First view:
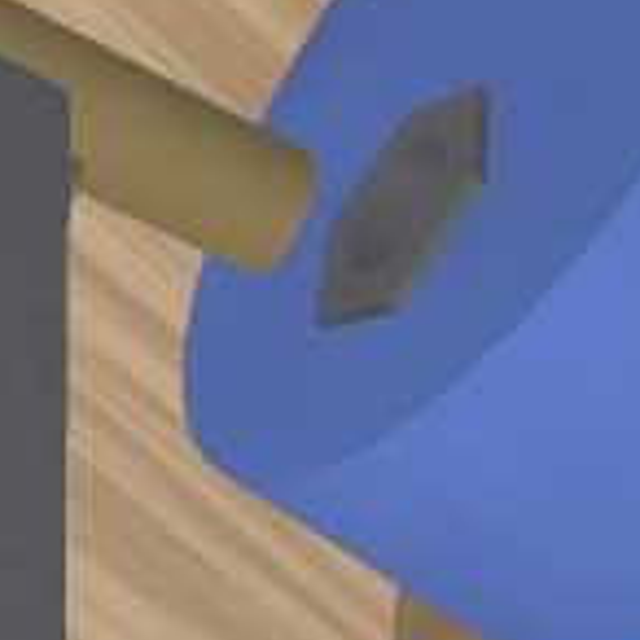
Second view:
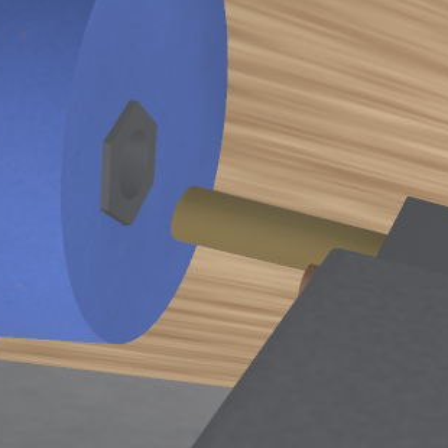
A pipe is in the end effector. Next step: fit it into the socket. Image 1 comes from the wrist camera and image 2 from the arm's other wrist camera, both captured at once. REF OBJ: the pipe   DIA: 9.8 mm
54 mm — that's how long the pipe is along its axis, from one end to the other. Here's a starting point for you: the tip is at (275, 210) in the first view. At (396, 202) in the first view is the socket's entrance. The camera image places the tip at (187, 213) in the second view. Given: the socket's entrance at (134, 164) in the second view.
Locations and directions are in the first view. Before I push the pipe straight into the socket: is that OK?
No. Tilt the pipe's tail end 6 degrees up in the image and 9 degrees away from the camera, pivoting on its tip. Move the pipe 0.0056 m up in the image and 0.0079 m away from the camera. Then slide it straight in.
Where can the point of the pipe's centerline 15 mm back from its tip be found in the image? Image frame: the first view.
(104, 125)
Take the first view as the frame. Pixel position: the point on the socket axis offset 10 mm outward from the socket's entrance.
(297, 134)
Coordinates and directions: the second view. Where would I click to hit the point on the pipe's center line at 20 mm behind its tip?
(308, 243)
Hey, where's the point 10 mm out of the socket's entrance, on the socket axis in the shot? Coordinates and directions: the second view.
(200, 173)
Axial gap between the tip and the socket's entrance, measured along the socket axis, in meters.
0.0107 m
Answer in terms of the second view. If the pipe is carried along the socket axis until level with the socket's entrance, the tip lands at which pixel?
(112, 204)
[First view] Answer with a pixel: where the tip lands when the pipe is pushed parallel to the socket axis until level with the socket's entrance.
(388, 286)
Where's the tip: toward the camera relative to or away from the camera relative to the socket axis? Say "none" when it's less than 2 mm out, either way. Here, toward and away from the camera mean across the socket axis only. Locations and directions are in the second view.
Toward
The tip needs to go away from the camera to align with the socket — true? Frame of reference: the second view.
Yes
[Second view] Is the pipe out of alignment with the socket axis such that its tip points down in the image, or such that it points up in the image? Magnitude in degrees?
Up, 8 degrees
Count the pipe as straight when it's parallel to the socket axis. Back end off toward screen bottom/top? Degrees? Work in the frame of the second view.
Toward screen bottom, 8°
